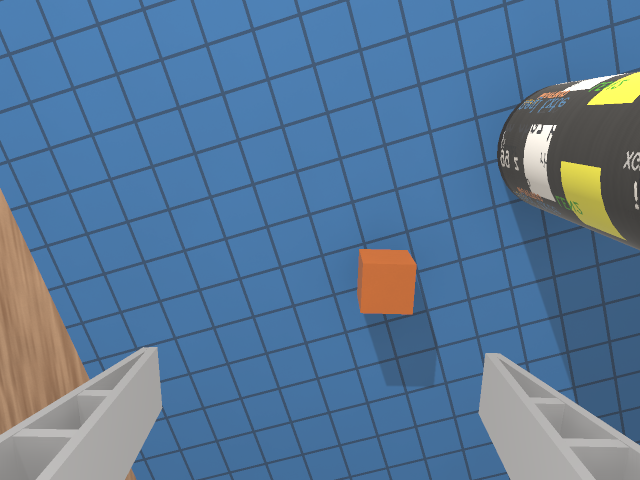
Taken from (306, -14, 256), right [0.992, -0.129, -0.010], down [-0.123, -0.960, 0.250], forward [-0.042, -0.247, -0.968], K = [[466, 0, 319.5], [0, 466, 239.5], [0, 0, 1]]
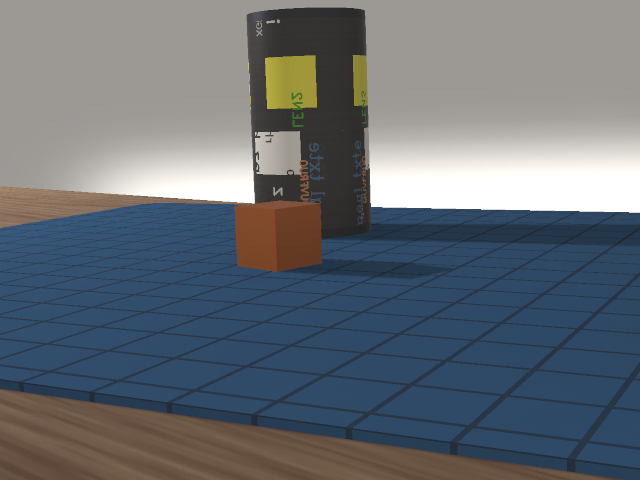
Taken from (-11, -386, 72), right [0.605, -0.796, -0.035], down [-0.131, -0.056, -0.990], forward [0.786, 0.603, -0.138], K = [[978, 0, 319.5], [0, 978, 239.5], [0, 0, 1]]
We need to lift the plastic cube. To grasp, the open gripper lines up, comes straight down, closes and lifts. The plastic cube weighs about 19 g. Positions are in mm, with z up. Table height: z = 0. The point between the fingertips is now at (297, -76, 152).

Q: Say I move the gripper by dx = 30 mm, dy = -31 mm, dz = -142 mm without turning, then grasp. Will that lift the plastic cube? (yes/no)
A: yes

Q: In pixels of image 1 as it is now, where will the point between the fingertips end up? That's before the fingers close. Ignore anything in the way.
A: (382, 286)

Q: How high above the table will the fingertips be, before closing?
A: 11 mm

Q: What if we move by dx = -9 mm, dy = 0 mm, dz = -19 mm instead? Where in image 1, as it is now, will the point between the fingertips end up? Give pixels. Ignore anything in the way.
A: (289, 349)

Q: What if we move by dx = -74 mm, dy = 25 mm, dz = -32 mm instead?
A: (74, 277)
